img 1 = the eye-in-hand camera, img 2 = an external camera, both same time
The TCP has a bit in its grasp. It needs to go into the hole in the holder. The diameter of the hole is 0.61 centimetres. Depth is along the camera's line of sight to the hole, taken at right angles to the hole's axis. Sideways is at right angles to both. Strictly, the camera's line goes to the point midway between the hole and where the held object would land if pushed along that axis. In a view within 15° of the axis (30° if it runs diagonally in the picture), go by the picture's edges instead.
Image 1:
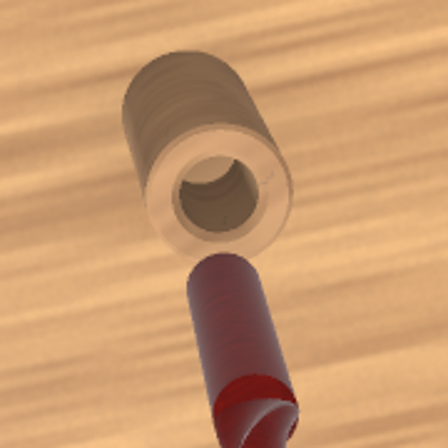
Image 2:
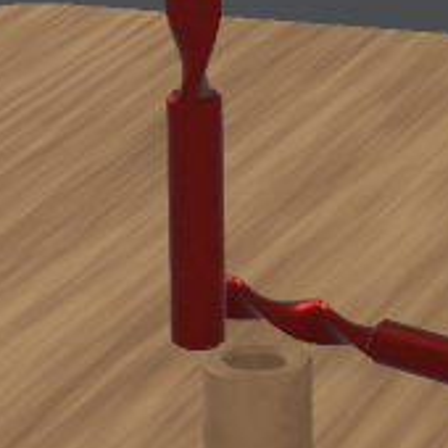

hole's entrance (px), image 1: (220, 196)
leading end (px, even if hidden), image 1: (223, 285)
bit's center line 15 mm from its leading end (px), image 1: (240, 354)
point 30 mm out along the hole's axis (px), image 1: (270, 321)
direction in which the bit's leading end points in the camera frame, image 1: [0.03, -0.22, 0.98]
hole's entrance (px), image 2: (257, 357)
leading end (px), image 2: (198, 343)
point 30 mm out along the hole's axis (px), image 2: (255, 77)
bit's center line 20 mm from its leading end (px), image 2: (195, 158)
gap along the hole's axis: 0.2 mm
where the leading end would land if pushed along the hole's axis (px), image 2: (198, 345)
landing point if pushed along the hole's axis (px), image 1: (222, 284)

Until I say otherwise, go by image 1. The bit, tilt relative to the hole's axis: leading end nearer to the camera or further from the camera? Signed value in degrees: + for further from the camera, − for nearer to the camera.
0

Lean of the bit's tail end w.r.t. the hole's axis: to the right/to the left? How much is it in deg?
2 degrees left

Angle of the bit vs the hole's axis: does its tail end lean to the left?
yes

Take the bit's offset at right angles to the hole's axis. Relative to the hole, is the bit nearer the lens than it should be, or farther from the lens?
Farther

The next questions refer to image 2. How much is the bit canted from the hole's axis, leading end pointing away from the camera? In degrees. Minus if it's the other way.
-2

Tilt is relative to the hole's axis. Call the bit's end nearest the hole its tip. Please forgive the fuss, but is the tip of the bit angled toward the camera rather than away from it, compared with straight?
Yes

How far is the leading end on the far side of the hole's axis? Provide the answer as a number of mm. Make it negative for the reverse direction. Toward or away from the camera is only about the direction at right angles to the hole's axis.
3.7

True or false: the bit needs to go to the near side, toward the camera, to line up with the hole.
True
